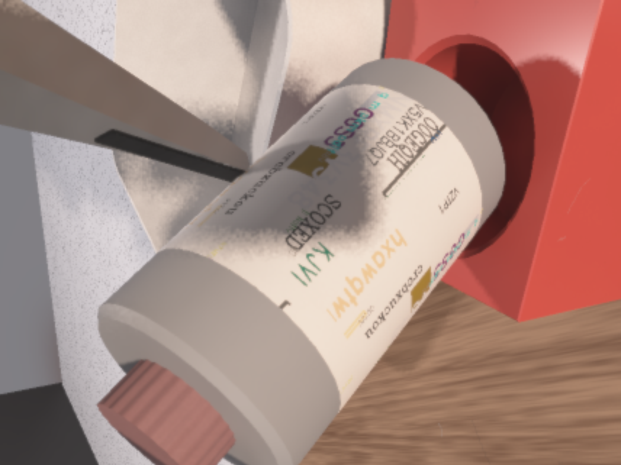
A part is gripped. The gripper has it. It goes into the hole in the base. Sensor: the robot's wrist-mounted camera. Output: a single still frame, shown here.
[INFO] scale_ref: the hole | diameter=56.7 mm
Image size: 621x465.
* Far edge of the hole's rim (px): (386, 154)
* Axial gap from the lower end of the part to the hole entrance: 1.55 cm
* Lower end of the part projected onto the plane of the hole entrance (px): (459, 148)
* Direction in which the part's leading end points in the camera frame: [0.59, -0.70, 0.40]
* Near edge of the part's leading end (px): (494, 135)
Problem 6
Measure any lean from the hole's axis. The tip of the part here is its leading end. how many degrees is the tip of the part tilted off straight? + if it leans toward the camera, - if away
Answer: -13.4°
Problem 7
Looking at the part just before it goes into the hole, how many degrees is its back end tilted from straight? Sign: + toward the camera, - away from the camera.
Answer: +13.4°
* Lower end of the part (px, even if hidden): (416, 149)
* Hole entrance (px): (447, 153)
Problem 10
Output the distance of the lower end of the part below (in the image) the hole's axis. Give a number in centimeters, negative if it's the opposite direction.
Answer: -0.13
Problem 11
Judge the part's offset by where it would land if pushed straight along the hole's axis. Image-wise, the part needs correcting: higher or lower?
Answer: Lower
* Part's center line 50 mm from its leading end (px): (305, 271)
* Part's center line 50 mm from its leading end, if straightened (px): (246, 154)
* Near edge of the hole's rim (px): (528, 150)
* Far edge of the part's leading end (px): (353, 160)
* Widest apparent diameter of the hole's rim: 209 px
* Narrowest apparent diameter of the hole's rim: 141 px
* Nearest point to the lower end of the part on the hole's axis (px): (405, 154)
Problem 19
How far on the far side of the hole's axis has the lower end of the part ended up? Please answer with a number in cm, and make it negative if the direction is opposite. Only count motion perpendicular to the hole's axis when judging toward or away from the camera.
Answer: -0.46
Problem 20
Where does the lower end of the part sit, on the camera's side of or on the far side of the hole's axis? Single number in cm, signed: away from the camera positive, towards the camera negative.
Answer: -0.46
